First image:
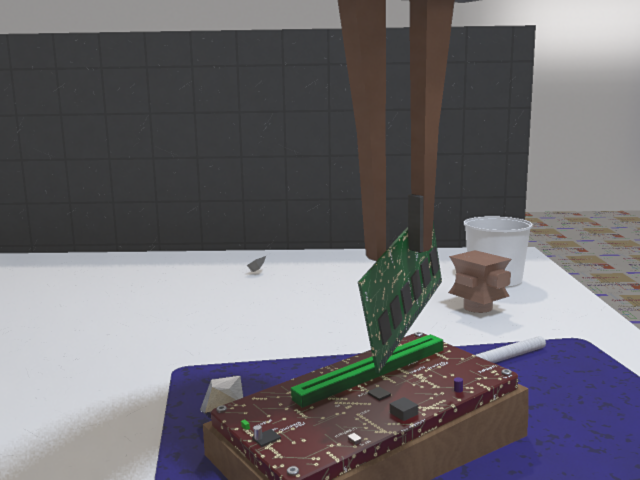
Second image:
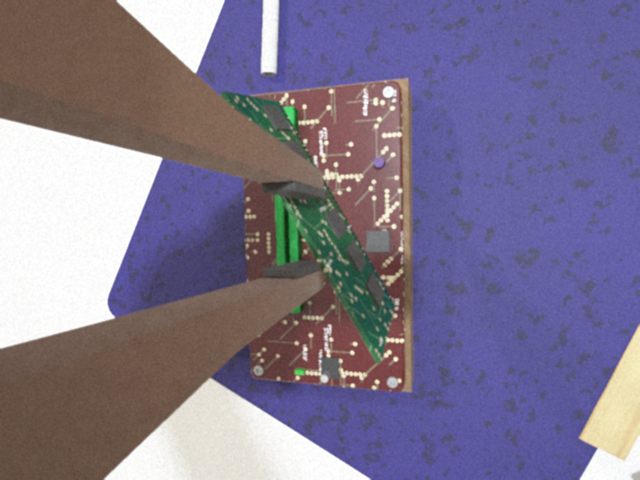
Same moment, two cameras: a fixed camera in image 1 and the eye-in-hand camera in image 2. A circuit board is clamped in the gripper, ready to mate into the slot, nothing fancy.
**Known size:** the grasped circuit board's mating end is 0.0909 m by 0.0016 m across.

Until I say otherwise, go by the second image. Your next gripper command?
Tilt the circuit board's rear end 9° up in the image, pivoting on its leading end. Turn it 27° clockwise, as seen from its rear end. Shift the circuit board 2 mm down in the image and 34 mm away from the camera. Then slide it straight in.
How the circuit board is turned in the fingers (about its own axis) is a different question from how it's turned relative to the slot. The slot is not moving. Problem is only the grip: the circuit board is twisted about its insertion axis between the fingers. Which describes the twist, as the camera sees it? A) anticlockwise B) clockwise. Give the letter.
A
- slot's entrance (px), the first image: (371, 362)
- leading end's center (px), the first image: (412, 322)
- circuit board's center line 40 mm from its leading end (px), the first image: (400, 251)
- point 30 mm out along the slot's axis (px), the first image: (368, 312)
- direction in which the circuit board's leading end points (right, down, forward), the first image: [0.20, 0.91, 0.36]
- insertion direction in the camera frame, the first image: [0.07, 0.96, 0.27]
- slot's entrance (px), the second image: (285, 211)
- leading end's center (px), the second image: (337, 205)
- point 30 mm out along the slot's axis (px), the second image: (261, 212)
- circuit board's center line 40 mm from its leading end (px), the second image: (308, 226)
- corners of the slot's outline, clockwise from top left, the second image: (280, 119), (285, 119), (290, 301), (286, 300)
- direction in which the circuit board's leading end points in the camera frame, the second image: [0.26, -0.23, 0.94]
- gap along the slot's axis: 33 mm
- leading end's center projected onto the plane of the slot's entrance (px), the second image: (353, 205)
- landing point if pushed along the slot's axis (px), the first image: (414, 382)
